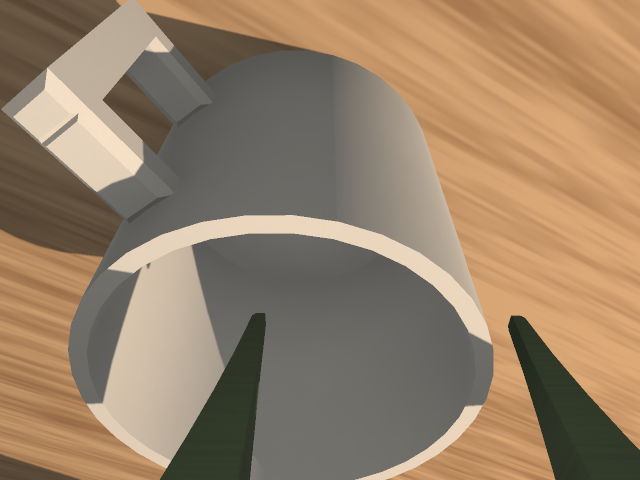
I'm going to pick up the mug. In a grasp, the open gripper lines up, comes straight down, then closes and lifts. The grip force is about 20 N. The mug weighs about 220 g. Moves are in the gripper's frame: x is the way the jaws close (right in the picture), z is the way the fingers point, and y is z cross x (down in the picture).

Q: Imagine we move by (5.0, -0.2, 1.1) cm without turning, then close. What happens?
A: A finger hits the mug on the way in.
